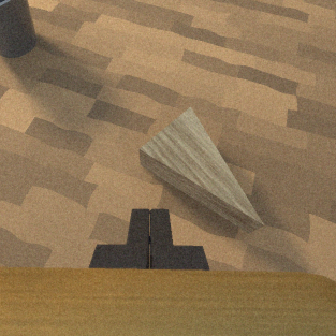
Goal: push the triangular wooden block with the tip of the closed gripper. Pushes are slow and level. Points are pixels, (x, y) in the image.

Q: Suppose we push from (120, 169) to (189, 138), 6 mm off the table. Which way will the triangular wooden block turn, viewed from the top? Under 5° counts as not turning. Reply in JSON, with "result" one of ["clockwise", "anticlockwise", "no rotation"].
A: {"result": "clockwise"}
